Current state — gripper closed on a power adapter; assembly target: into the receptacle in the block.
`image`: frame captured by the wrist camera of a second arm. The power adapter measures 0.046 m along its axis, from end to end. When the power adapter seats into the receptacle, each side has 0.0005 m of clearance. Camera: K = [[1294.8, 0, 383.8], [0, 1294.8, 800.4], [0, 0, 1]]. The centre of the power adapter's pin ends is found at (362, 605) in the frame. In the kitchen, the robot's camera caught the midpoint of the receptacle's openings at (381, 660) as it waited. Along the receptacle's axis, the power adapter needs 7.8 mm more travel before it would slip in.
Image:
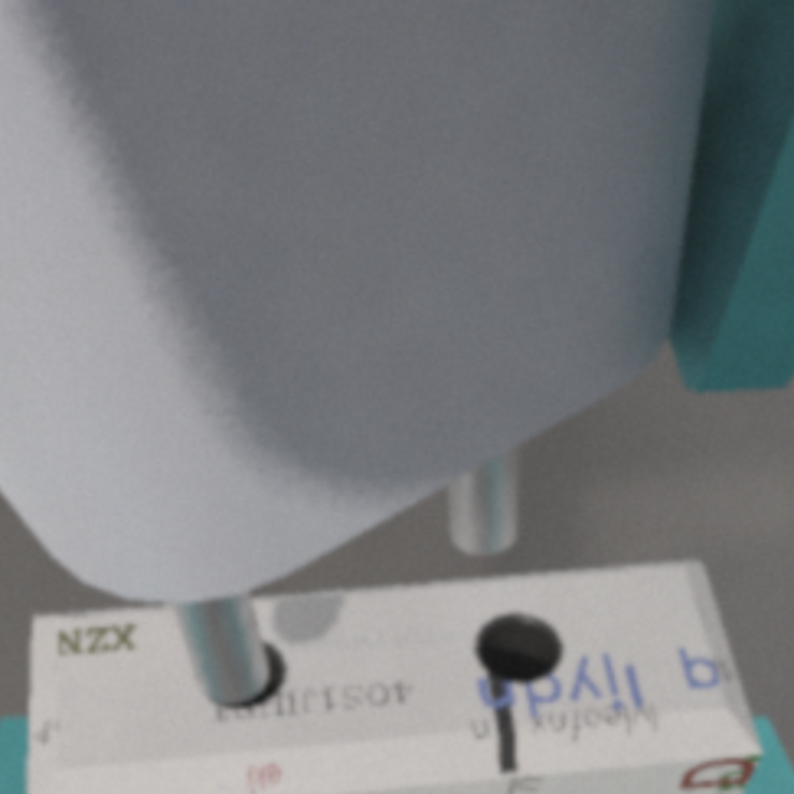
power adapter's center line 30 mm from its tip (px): (303, 137)
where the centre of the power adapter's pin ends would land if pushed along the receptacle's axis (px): (363, 679)
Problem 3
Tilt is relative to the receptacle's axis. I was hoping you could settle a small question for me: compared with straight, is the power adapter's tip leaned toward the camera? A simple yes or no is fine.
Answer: Yes
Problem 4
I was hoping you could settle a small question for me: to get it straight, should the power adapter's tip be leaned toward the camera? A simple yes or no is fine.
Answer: No
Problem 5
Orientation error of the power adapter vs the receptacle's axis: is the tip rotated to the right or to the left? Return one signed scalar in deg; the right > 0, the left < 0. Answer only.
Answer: 4.5
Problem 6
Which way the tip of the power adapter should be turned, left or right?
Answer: It should be turned to the left.
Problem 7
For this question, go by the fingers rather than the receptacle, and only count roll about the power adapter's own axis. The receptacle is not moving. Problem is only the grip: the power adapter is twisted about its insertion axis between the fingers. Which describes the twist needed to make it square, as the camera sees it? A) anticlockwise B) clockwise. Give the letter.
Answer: B
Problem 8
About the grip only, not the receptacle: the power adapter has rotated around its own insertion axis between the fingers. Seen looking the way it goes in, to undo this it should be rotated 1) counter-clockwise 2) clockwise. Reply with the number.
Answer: 2
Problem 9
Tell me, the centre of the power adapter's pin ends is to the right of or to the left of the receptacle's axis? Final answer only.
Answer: left
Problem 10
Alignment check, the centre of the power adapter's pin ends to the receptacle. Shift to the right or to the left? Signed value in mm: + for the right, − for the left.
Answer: 1.2
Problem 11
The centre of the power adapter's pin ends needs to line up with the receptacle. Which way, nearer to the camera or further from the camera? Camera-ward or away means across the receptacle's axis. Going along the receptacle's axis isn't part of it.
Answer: further
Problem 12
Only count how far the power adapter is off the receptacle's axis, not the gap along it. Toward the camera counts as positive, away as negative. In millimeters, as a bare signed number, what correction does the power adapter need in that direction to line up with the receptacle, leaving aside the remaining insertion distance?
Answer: -1.6
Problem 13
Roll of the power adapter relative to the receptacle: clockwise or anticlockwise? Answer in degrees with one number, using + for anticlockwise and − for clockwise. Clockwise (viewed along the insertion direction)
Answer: 28.7
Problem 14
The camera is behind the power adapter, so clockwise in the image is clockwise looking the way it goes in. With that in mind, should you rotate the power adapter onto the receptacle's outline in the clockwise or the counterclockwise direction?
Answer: Rotate it in the clockwise direction.
